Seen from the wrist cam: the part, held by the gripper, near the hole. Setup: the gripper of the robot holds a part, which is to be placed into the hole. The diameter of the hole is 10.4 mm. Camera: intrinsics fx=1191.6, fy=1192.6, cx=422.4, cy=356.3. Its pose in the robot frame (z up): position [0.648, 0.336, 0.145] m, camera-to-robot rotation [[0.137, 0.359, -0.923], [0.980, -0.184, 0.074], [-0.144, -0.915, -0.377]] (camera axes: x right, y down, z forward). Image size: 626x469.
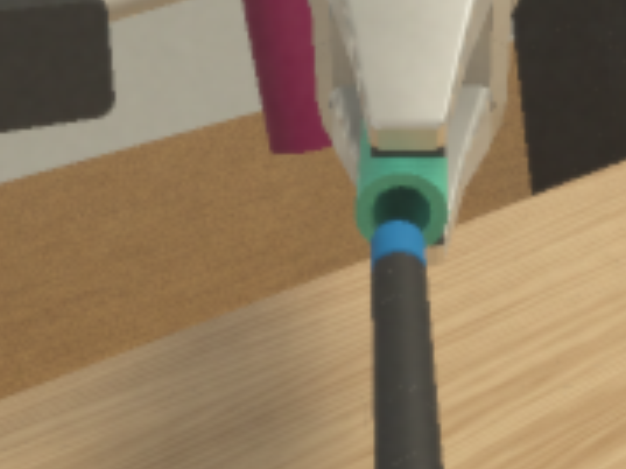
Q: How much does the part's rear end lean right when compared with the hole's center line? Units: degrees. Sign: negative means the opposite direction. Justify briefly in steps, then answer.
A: Leading end at [397, 240]
30 mm back along its center line: [403, 362]
If it were straight, that would be at [393, 362]
The difference has a component of 10.2 px right
At about 7.62 px/mm, that's 10.2 / 7.62 = 1.3 mm
Its rear end leans asin(1.3 / 30) = 2° that way, so its leading end points left
Answer: 2
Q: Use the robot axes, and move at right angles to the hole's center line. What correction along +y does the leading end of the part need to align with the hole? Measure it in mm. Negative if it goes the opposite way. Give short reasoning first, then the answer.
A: Move right ≈ 0.6 mm, along [0.13, 0.98, -0.18]
Move farther from the camera ≈ 11.7 mm, along [-0.28, -0.14, -0.95]
y: 0.6 × 0.98 + 11.7 × -0.14 = -1.1 mm
Answer: -1.1
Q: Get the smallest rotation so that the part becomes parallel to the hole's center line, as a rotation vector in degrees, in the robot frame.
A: [-1, 0, -2]
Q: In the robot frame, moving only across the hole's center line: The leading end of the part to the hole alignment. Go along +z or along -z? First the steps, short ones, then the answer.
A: Move right ≈ 0.6 mm, along [0.13, 0.98, -0.18]
Move farther from the camera ≈ 11.7 mm, along [-0.28, -0.14, -0.95]
z: 0.6 × -0.18 + 11.7 × -0.95 = -11.2 mm
Answer: -z
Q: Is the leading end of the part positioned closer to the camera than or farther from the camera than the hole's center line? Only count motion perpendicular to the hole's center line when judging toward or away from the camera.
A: closer
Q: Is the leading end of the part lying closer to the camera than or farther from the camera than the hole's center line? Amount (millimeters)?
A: closer, 11.7 mm
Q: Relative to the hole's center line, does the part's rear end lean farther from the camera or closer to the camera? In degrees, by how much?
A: 0°
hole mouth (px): [401, 214]
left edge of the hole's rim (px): [371, 213]
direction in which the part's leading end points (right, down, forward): [-0.04, -0.61, 0.79]
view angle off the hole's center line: 31°
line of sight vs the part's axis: 32°
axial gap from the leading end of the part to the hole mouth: 27.5 mm
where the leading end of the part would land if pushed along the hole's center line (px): [399, 154]
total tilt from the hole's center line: 3°
